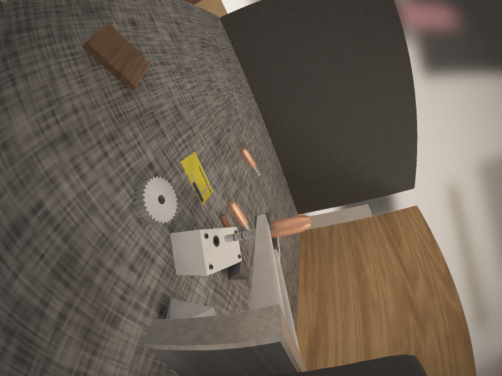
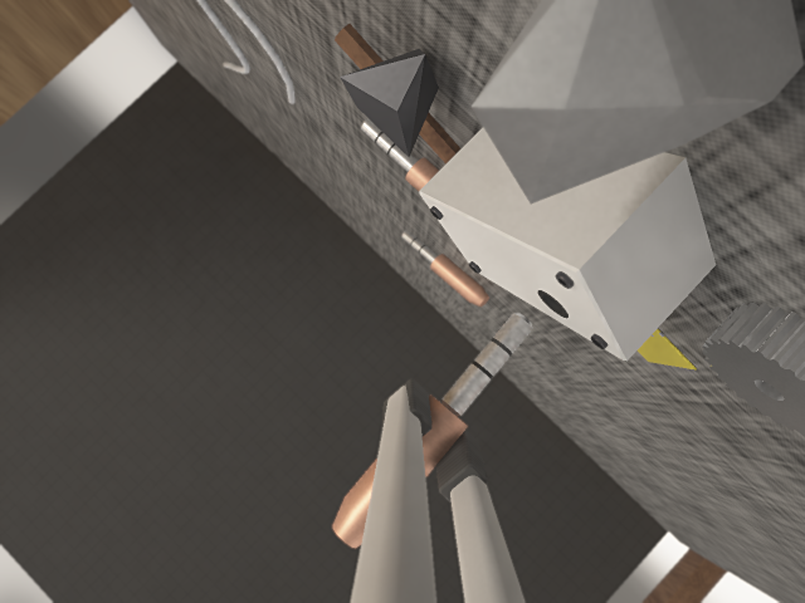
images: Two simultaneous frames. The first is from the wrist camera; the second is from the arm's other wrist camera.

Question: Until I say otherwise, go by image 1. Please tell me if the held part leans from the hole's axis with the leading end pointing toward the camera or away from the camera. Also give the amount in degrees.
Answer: away, 2°
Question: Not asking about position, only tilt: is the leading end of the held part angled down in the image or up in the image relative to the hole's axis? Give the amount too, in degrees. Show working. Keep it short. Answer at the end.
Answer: Leading end at (225, 239)
50 mm back along its center line: (283, 227)
If it were straight, that would be at (284, 230)
The difference has a component of 3.8 px up in the image
At about 1.36 px/mm, that's 3.8 / 1.36 = 2.8 mm
Its rear end leans asin(2.8 / 50) = 3° that way, so its leading end points down in the image
Answer: down, 3°
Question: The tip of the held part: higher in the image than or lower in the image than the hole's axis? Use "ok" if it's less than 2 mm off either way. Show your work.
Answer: Leading end at (225, 239), hole at (216, 241)
Gap along the axis ≈ 6.8 mm
Pushed straight in, it lands at (218, 239)
Its miss has a component of 1.1 px up in the image
Scale that way ≈ 1.2 px/mm
Offset = 1.1 / 1.2 = 0.9 mm
Answer: ok
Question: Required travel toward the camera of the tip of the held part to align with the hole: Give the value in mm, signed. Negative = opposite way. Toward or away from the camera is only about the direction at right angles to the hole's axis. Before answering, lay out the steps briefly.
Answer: Image 1: leading end at (225, 239), hole at (216, 241)
Image 2: leading end at (524, 318), hole at (552, 304)
Let g be the gap along the axis, d the offset away from image 1's camera, and s the offset downward in image 1
s ≈ -0.9 mm
In image 1 it looks 7.9 mm out along the axis: 0.84 g + 0.55 d = 7.9
In image 2 it looks -2.5 mm across the axis (right is positive): -0.79 d - 0.61 s = -2.5
Solving: g = 6.9 mm, d = 3.9 mm
Answer: 3.9
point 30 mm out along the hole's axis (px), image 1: (249, 237)
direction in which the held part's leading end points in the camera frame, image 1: [-0.89, 0.27, 0.36]
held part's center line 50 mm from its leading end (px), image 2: (397, 472)
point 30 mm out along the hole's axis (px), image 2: (469, 391)
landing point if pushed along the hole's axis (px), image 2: (543, 299)
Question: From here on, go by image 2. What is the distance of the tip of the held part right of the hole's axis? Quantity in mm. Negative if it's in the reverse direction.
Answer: -2.5
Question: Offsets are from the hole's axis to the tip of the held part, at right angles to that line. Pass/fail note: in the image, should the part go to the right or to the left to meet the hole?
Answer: To the right
